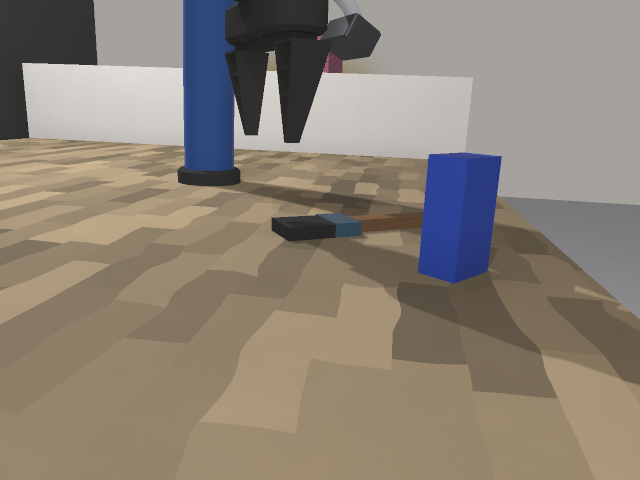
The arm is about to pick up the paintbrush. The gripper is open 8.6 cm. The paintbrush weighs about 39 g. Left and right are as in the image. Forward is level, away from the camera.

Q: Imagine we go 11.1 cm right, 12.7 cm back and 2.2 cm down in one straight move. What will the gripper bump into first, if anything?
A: Nothing
